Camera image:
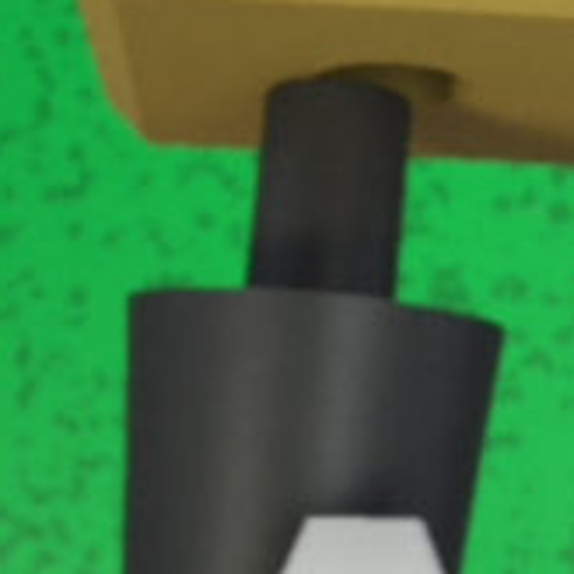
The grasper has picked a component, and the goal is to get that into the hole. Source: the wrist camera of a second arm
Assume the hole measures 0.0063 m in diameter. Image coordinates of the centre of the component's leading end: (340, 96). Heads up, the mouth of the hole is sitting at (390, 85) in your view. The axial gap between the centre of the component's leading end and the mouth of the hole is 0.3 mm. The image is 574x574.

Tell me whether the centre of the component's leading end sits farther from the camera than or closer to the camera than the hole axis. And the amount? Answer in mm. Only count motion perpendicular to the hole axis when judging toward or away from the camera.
Farther, 1 mm
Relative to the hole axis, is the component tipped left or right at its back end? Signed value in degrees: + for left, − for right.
2.8
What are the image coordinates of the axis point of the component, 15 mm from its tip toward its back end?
(299, 493)
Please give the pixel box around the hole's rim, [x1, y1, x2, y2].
[310, 62, 470, 106]
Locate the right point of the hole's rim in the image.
(470, 89)
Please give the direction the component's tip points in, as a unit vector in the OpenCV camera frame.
[0.07, -0.95, 0.30]
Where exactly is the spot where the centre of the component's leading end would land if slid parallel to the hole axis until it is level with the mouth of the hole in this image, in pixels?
(340, 88)
